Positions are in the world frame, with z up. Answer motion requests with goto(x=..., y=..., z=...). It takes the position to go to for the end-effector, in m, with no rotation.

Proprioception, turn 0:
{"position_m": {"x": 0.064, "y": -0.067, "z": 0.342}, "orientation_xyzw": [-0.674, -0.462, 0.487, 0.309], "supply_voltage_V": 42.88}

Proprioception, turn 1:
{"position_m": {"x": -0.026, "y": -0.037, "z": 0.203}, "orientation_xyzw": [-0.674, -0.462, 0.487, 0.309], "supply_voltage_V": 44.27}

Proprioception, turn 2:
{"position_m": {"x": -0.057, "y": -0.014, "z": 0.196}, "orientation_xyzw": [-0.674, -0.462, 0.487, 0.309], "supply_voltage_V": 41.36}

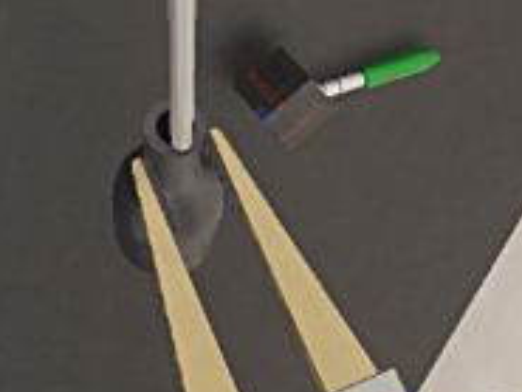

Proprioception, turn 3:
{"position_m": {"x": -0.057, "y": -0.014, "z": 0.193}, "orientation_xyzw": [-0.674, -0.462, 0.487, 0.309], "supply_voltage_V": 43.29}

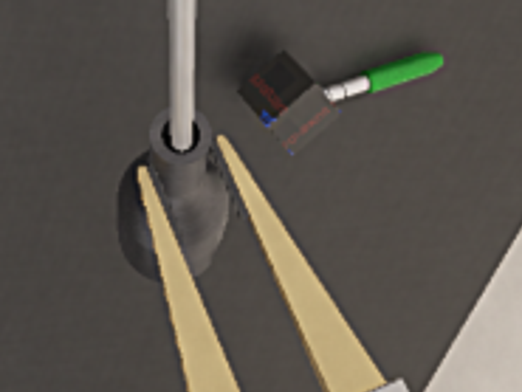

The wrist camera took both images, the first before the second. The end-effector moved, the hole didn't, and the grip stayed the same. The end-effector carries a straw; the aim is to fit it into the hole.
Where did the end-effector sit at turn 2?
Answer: {"x": -0.057, "y": -0.014, "z": 0.196}
